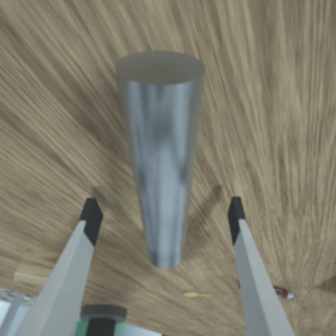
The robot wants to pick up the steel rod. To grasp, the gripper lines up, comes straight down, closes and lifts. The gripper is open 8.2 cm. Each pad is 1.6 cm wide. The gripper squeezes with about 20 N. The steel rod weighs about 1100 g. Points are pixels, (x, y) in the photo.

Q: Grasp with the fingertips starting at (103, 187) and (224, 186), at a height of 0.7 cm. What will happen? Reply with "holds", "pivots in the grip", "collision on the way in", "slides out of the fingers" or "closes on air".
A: holds
